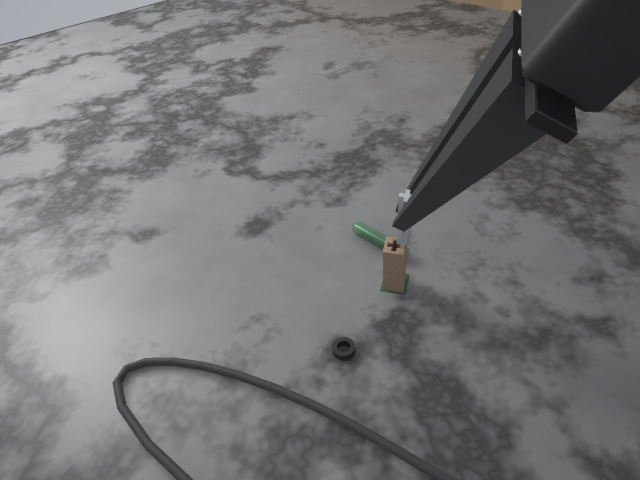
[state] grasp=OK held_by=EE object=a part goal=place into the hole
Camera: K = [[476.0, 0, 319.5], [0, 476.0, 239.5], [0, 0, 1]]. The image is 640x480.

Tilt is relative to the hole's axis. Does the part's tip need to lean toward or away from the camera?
It needs to lean toward the camera.
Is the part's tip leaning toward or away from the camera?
It's leaning away from the camera.
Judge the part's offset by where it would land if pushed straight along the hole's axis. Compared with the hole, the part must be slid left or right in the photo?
Left
